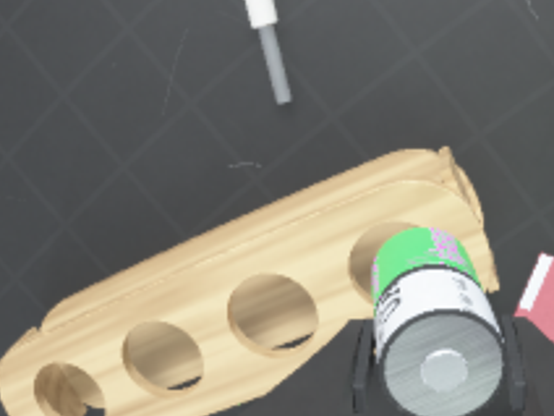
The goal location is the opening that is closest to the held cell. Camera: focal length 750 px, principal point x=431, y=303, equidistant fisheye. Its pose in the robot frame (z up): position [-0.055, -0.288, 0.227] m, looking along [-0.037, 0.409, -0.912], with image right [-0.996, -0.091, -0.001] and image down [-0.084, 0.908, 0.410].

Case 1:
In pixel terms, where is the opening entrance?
x=397, y=267

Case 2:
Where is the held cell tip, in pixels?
x=422, y=274

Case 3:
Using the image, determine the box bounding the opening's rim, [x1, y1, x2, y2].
[348, 221, 446, 312]

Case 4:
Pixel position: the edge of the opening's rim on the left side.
x=348, y=264

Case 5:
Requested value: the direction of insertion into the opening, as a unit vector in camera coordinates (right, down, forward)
[0.00, -0.41, 0.91]

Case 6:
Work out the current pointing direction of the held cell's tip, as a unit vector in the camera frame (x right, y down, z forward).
[-0.10, -0.41, 0.91]

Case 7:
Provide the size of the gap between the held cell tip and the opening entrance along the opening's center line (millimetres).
9.4 mm

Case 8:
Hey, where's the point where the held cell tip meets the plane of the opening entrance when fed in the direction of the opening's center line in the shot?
x=422, y=261

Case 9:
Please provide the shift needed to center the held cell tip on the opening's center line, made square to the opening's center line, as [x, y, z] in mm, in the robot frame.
[6.7, 2.5, 0.0]

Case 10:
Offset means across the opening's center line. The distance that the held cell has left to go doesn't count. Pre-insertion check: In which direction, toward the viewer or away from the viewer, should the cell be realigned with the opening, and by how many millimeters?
Away from the viewer, 2.4 mm

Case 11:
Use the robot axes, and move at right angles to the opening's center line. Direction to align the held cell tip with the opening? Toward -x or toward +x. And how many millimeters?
+x, 6.7 mm

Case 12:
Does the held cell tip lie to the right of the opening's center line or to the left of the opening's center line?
right

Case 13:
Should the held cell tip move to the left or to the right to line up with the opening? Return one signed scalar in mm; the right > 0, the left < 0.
-6.7

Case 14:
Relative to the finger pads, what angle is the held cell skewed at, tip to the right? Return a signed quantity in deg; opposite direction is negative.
-6

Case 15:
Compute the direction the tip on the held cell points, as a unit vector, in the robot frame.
[0.10, 0.01, -1.00]

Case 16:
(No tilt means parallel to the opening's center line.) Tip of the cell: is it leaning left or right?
Left.

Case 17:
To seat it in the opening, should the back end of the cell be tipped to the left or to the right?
left
